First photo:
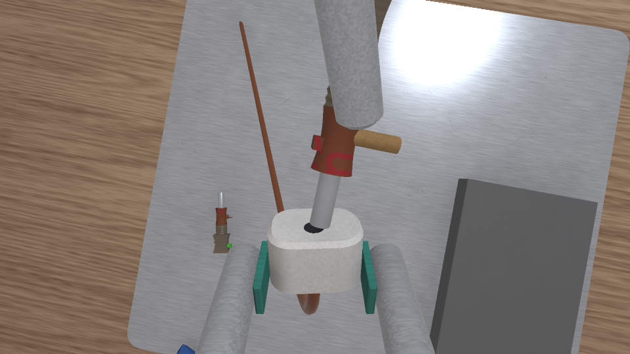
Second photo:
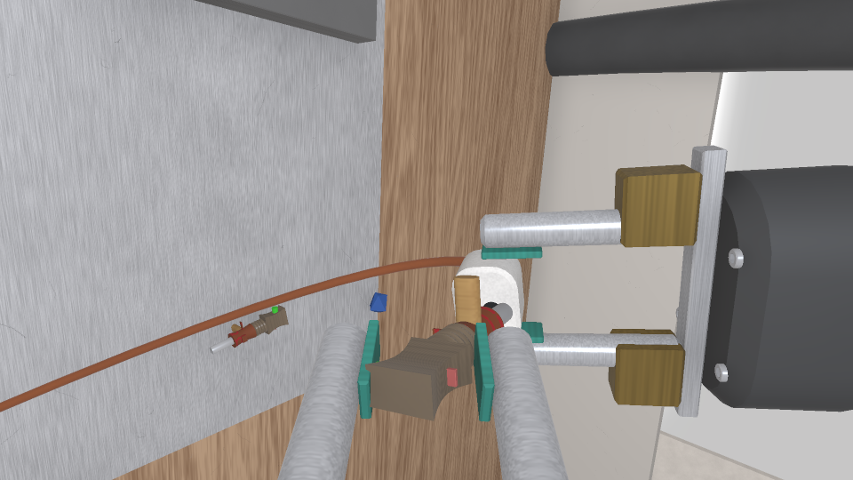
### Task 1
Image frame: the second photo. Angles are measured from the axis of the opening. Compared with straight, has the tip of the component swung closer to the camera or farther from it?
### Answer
farther

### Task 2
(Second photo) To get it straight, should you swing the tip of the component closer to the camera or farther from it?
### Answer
closer

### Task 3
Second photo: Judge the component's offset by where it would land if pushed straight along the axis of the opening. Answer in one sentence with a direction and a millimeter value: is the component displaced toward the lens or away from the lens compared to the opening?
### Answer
It is displaced 2.5 mm toward the lens.

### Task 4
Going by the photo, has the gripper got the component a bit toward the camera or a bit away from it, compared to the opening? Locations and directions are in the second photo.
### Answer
A bit toward the camera, 2.5 mm.

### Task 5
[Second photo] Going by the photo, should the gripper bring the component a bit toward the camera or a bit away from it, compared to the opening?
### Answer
A bit away from the camera, 2.5 mm.

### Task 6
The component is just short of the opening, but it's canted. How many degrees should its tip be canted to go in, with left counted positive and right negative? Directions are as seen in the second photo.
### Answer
+16.1°

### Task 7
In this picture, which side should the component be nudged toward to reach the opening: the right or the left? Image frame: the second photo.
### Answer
It should be nudged toward the left.

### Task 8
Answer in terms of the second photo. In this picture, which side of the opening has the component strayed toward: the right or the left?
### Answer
It has strayed toward the right.
